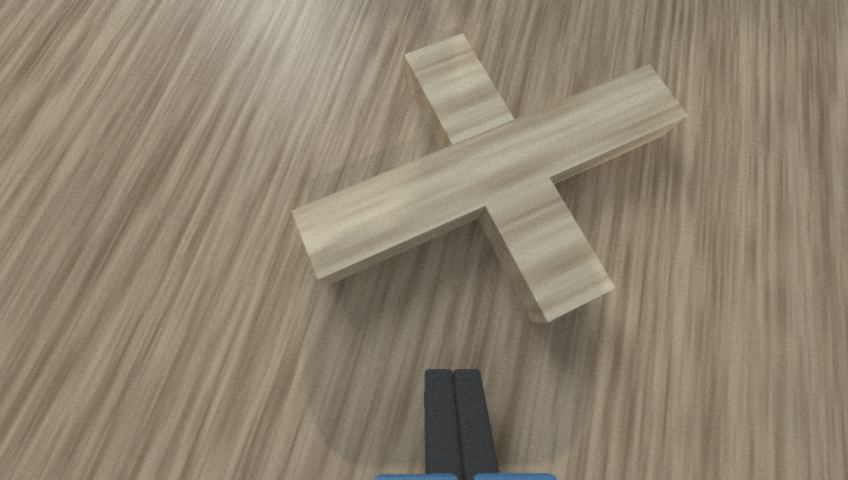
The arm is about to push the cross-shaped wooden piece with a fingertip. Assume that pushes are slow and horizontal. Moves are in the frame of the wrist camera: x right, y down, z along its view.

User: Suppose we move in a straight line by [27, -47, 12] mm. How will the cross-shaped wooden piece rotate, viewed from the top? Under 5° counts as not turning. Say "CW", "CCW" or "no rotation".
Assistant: CCW

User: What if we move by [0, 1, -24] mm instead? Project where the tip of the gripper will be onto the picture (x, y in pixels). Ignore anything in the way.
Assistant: [460, 438]
